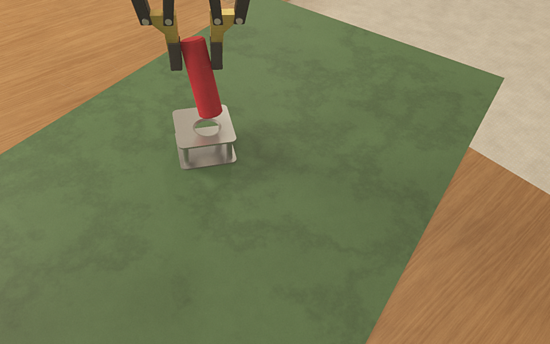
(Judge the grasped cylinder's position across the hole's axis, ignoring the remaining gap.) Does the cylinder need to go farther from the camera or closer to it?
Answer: Closer to the camera, by 3.0 mm.

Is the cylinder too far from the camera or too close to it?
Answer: Too far from the camera, by 3.0 mm.

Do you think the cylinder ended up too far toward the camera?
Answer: No

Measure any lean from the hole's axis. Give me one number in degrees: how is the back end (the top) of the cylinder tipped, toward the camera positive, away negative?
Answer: -19°

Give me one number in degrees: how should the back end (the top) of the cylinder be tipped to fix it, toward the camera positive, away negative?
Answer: +19°

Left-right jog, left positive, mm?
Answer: 3.9 mm

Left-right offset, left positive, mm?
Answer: -3.9 mm

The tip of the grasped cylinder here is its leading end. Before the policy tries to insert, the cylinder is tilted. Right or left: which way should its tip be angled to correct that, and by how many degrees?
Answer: Left, 11 degrees
